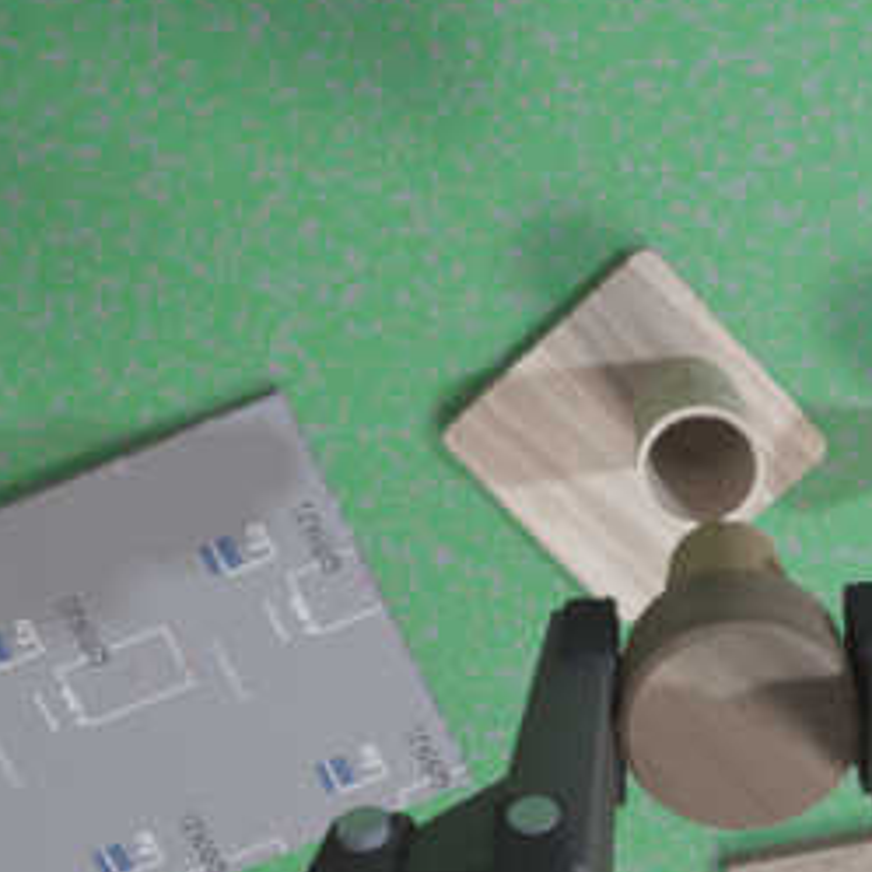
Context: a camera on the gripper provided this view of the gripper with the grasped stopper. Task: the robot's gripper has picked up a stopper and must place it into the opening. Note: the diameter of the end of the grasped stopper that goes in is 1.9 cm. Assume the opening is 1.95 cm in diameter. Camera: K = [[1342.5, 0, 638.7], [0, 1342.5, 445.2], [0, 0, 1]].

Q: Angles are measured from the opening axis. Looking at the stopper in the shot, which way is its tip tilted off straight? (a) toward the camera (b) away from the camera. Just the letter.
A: a
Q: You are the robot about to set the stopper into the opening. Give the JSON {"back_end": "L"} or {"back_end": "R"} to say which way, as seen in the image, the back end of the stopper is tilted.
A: {"back_end": "L"}
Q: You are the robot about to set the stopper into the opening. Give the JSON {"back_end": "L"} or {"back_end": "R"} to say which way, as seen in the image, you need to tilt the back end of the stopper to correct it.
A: {"back_end": "R"}
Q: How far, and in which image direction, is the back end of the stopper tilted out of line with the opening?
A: 3° to the left
